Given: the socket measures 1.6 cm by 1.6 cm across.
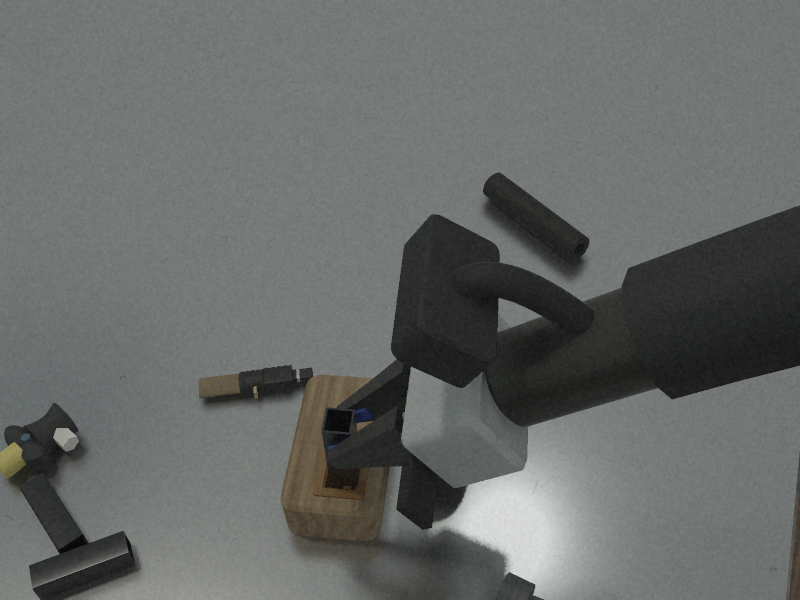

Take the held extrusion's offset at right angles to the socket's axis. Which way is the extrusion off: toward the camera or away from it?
Toward the camera, 1 mm.
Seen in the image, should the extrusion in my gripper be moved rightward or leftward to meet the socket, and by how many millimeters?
Leftward, 2 mm
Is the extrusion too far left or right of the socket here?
right
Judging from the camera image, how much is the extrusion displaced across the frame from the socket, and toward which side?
2 mm toward the right
